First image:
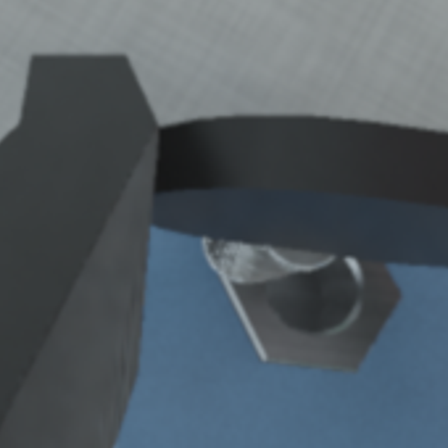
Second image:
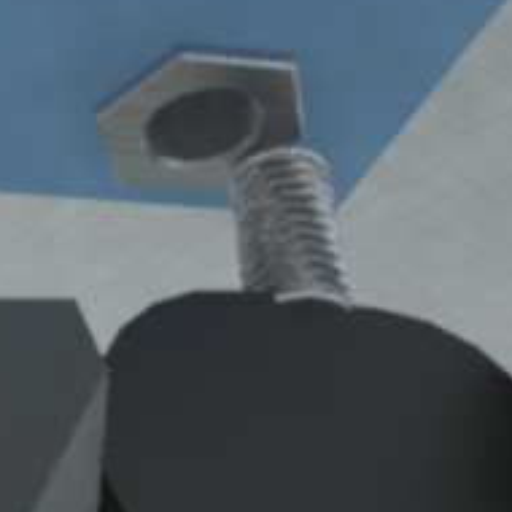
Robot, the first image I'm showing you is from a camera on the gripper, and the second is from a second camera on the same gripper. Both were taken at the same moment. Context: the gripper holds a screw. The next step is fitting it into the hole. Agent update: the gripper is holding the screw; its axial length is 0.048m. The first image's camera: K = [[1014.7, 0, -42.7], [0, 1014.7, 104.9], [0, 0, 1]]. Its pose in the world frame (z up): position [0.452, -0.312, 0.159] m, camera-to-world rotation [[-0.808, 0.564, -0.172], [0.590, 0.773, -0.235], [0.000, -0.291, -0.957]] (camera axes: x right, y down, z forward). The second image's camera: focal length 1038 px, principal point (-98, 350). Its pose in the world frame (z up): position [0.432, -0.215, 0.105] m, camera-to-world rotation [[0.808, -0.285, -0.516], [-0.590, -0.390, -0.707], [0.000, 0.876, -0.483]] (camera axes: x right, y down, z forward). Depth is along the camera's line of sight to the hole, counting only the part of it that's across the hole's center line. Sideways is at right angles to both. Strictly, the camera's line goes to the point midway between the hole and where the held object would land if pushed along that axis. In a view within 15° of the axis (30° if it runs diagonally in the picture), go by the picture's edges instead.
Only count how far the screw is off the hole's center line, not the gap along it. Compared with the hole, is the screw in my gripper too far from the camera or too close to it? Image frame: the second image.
It's too far from the camera.
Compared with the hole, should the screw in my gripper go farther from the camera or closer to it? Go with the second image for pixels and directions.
It should go closer to the camera.
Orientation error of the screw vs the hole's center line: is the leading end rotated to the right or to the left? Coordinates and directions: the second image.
right
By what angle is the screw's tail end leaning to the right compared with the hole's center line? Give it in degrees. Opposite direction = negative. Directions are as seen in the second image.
-3
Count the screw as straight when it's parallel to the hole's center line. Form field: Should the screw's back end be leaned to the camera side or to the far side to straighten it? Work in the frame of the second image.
The back end should be leaned 4° to the far side.
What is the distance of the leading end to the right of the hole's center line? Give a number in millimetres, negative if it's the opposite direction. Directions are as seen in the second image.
+6.4
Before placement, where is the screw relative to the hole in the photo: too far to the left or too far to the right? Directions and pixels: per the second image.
It's too far to the right.
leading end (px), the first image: (240, 242)
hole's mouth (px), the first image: (313, 285)
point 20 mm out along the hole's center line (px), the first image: (379, 261)
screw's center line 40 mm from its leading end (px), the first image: (408, 186)
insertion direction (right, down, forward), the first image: [0.00, 0.29, 0.96]
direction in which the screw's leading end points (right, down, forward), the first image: [-0.08, 0.25, 0.97]
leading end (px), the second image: (278, 176)
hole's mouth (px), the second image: (201, 130)
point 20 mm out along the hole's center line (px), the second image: (231, 298)
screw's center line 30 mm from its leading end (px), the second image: (315, 432)
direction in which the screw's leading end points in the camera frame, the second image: [0.08, -0.85, 0.52]
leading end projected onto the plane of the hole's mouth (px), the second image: (274, 161)
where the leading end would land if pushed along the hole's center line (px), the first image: (236, 245)
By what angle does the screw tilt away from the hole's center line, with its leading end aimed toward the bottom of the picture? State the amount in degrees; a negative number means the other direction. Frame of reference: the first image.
-4
